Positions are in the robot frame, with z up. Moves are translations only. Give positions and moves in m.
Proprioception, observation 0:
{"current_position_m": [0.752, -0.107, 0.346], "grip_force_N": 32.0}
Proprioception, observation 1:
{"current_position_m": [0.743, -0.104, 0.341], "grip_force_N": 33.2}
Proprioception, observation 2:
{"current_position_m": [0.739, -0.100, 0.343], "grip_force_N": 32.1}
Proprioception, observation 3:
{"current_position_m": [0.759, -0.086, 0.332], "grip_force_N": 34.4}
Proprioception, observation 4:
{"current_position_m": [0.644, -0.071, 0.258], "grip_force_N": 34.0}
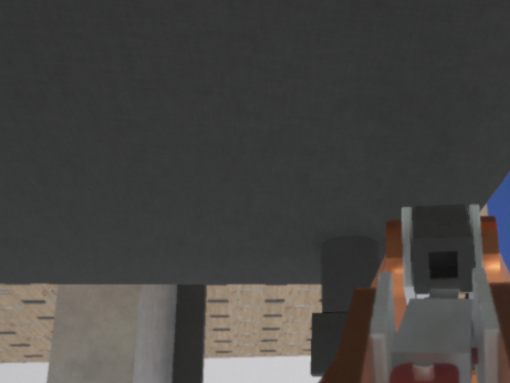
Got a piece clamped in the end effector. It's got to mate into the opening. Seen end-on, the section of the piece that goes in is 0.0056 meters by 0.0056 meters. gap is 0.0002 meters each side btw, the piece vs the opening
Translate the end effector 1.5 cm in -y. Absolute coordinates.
[0.644, -0.086, 0.258]
